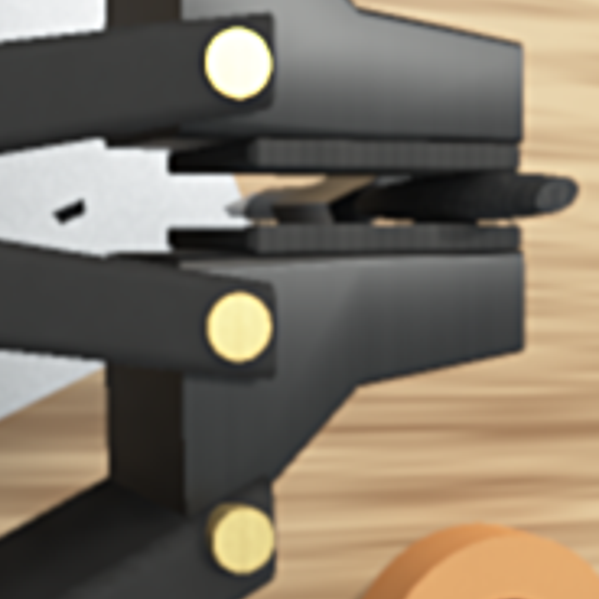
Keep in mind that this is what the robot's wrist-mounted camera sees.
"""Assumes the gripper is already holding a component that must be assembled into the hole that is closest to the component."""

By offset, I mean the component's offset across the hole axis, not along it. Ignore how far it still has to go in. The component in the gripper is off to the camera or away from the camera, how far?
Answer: Away from the camera, 11.5 mm.
